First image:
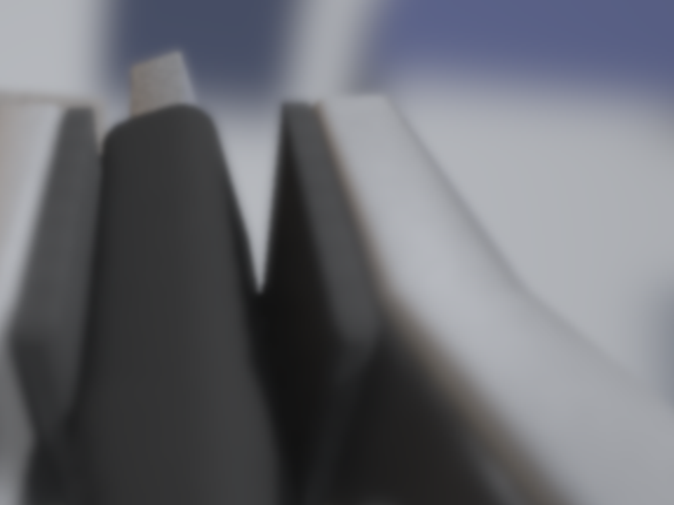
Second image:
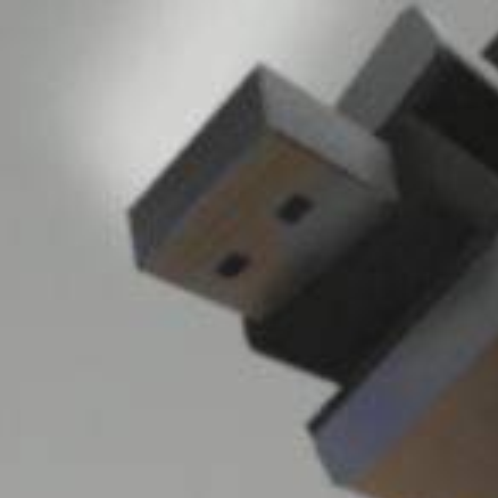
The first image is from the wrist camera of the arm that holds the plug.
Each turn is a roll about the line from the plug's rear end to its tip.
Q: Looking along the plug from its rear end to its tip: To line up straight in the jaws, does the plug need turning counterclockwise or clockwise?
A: clockwise
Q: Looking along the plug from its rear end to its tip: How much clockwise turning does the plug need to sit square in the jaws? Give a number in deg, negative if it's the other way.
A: 16.3
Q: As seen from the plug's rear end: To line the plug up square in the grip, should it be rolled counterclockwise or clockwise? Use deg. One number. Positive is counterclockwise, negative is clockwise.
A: -16.3
